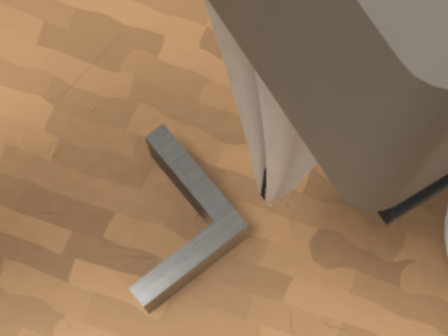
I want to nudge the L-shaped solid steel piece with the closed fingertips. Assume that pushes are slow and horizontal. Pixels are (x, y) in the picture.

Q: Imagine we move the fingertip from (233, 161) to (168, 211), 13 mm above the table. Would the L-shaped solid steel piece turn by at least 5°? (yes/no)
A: yes
